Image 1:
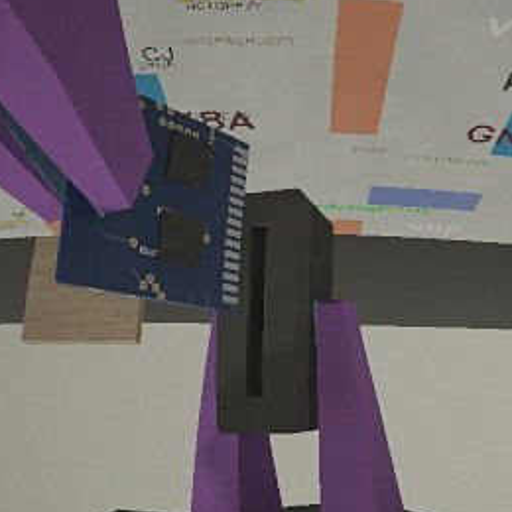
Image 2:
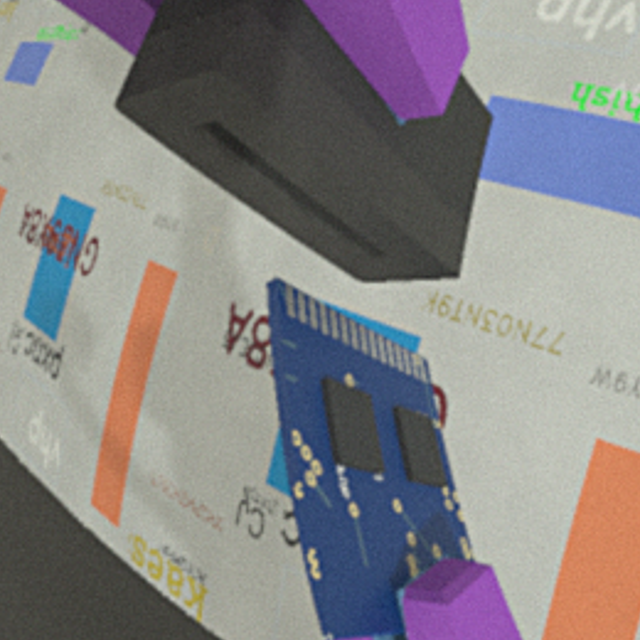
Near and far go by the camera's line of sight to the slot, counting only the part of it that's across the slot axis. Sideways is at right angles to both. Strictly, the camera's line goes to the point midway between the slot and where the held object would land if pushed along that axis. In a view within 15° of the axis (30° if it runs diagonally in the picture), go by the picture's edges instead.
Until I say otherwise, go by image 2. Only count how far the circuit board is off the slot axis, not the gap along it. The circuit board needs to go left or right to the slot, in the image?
Left
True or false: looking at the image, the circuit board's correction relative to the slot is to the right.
False
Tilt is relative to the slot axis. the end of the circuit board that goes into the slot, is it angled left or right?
left
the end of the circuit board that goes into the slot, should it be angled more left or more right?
right
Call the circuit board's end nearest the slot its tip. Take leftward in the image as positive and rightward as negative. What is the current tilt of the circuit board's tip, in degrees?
16.0°
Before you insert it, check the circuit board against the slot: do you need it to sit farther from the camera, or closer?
Closer
